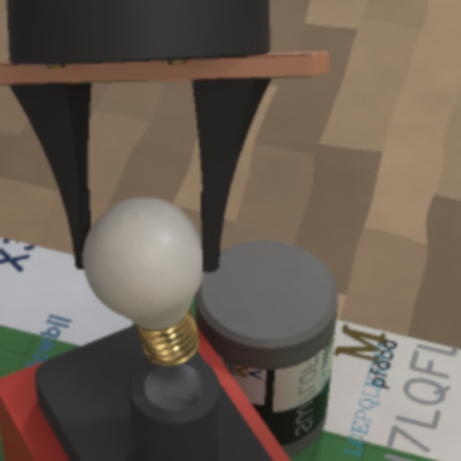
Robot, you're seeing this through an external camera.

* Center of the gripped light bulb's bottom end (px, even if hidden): (172, 345)
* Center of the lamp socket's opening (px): (174, 386)
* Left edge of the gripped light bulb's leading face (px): (146, 349)
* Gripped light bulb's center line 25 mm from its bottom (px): (154, 288)
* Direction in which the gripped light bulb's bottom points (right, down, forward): [0.27, 0.71, 0.65]
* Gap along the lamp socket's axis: 13 mm
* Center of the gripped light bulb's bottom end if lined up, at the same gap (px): (173, 359)
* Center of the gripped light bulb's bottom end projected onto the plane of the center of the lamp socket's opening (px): (172, 372)
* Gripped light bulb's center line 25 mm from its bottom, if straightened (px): (171, 290)
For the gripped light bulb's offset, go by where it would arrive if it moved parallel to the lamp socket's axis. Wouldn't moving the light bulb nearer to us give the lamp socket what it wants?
Yes
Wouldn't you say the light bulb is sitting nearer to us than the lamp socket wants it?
No
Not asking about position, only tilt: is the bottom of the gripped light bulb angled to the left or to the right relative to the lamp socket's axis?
Right
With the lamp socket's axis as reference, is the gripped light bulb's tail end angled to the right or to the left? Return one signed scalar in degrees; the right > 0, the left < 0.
-11
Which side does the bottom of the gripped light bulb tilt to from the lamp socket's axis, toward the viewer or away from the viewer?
Toward
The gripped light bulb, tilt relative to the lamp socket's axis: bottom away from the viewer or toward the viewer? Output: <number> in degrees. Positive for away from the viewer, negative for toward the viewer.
-2
